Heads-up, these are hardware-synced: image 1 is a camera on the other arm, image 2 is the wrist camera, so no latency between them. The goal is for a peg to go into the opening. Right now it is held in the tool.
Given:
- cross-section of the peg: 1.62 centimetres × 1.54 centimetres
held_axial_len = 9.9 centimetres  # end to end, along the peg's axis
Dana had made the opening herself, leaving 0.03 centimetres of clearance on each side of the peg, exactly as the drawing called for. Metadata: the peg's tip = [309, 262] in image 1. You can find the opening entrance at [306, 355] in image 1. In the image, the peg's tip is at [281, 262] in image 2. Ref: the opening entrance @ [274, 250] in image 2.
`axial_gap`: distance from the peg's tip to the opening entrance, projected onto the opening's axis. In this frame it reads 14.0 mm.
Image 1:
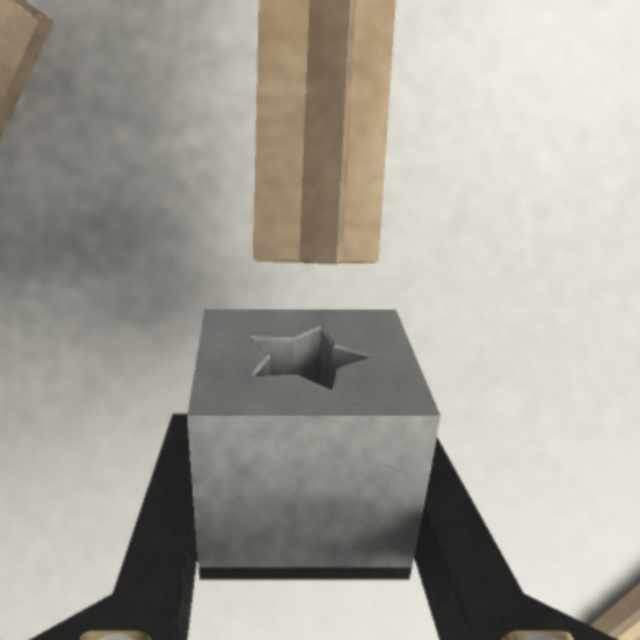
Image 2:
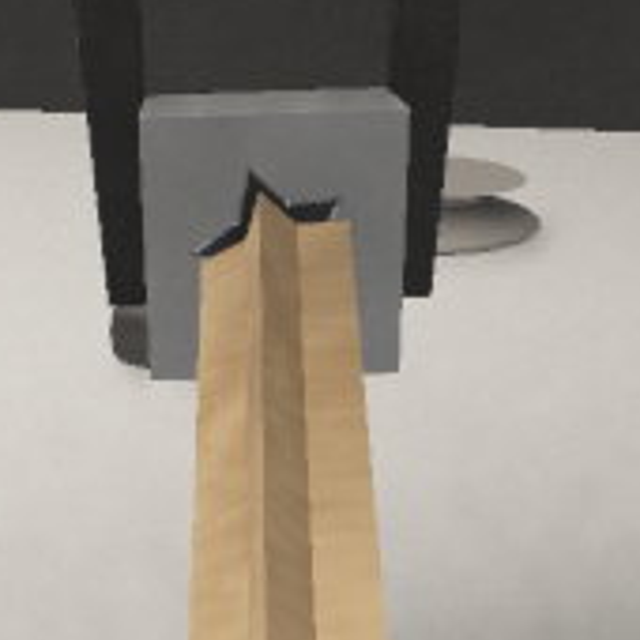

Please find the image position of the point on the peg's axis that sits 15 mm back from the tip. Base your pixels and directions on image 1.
[315, 133]

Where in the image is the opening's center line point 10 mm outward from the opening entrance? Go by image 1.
[309, 287]

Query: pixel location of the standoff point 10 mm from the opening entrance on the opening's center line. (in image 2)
[277, 267]

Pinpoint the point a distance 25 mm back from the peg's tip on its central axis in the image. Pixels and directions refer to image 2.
[285, 399]

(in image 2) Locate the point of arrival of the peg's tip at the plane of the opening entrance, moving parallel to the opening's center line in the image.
[276, 238]

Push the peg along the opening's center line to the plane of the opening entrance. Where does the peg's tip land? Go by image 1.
[305, 360]

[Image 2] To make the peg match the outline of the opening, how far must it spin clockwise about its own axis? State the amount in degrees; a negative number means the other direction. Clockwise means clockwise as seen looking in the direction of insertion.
-2

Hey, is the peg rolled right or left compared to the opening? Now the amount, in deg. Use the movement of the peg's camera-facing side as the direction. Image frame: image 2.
2° right

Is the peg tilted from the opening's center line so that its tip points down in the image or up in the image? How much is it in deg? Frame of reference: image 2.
19° up

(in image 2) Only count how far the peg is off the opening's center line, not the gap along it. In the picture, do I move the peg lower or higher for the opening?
Move it lower in the picture.

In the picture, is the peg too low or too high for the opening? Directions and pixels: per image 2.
It's too high in the picture.

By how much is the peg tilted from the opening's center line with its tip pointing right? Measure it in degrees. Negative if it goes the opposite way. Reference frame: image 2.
1
